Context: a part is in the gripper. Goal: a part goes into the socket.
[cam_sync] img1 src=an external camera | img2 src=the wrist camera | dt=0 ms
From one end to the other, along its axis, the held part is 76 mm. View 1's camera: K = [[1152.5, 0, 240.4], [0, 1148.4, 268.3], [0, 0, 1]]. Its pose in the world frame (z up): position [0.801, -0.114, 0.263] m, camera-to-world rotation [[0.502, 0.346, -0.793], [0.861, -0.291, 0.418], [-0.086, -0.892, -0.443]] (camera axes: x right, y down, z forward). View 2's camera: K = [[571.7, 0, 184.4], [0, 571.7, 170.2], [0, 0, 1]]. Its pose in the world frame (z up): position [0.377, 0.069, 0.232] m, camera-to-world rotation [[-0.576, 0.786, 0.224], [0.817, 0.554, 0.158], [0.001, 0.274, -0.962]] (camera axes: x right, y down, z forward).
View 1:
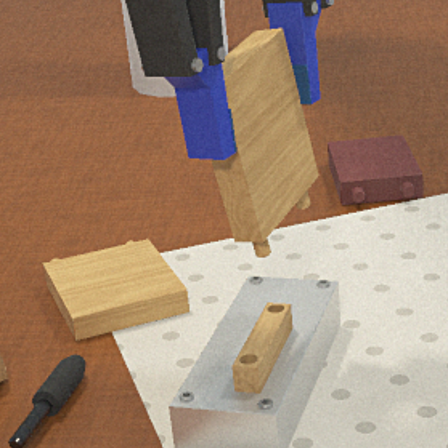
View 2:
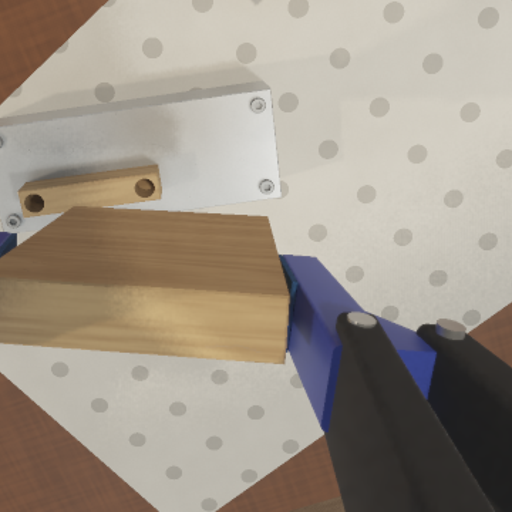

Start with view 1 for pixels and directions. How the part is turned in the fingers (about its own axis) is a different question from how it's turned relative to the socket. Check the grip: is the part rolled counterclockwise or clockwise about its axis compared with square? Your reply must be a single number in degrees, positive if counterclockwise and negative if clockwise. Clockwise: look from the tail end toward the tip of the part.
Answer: 3

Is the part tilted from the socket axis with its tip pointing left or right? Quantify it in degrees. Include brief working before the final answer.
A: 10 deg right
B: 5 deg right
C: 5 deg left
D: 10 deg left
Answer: Tip at [284, 229]
50 mm back along its center line: [254, 117]
If it were straight, that would be at [275, 113]
The difference has a component of 21.3 px left
At about 2.57 px/mm, that's 21.3 / 2.57 = 8.3 mm
Its tail end leans asin(8.3 / 50) = 10° that way, so its tip points right
So: A

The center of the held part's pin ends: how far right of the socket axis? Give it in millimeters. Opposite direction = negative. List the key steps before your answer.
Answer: Tip at [284, 229], socket at [262, 332]
Gap along the axis ≈ 31.4 mm
Pushed straight in, it lands at [289, 297]
Its miss has a component of 29.6 px right
Scale that way ≈ 2.44 px/mm
Offset = 29.6 / 2.44 = 12.1 mm
So: 12.1

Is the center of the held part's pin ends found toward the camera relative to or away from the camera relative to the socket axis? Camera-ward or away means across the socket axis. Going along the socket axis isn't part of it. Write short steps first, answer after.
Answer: View 1: tip at [284, 229], socket at [262, 332]
View 2: tip at [172, 224], socket at [89, 195]
Let g be the gap along the axis, d the offset away from view 1's camera, and s the offset to the right in view 1
s ≈ 12.1 mm
In view 1 it looks 41.3 mm out along the axis: 0.87 g + 0.49 d - 0.01 s = 41.3
In view 2 it looks -3.4 mm out along the axis: 0.35 g - 0.75 d + 0.56 s = -3.4
Solving: g = 31.6 mm, d = 28.3 mm
So: away

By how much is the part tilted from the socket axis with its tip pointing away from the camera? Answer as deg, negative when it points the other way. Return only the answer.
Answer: 1

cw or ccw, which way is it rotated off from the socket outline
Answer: cw

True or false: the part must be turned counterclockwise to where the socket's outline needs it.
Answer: True
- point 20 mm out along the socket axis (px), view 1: [258, 288]
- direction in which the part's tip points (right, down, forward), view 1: [0.25, 0.86, 0.45]
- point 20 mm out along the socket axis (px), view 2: [79, 215]
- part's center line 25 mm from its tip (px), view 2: [162, 245]
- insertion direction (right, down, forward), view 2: [0.00, -0.27, 0.96]
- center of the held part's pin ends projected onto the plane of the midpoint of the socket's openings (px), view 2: [174, 192]

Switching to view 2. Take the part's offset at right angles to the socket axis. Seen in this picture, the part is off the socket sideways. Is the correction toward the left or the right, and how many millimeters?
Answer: Toward the left, 29.3 mm

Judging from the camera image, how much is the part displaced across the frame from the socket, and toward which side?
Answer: 29.3 mm toward the right
